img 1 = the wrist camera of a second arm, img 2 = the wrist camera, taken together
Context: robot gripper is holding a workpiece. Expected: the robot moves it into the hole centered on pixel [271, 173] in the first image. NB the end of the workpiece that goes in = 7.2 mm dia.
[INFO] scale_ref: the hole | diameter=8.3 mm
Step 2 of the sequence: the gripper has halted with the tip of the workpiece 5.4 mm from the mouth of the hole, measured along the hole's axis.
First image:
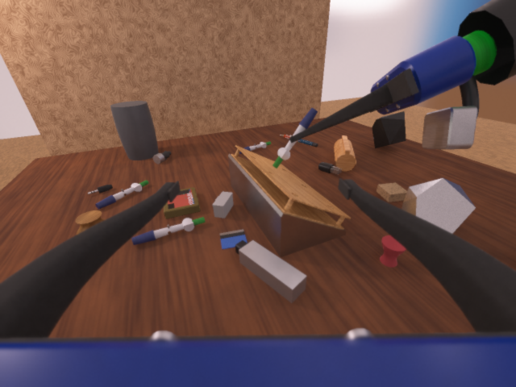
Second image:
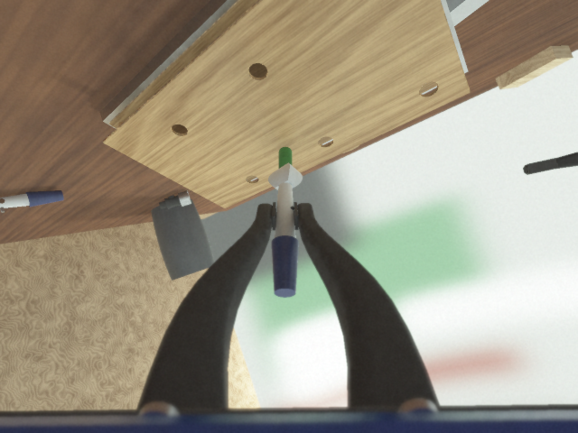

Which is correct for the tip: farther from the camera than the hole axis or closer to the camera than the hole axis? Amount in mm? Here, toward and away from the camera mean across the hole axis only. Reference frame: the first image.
22.5 mm farther

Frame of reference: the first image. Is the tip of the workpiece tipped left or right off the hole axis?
left

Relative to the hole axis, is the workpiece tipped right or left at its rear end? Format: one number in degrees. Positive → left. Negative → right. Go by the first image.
-7
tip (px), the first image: (274, 166)
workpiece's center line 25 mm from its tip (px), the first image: (286, 150)
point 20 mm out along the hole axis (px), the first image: (279, 158)
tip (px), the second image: (285, 151)
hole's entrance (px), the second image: (325, 142)
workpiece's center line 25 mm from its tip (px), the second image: (285, 185)
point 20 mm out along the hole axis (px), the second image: (328, 170)
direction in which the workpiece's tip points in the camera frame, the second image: [0.01, -0.81, 0.59]
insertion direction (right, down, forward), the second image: [-0.01, -0.87, 0.49]
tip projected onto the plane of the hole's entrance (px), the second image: (285, 144)
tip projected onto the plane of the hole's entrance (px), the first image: (272, 170)
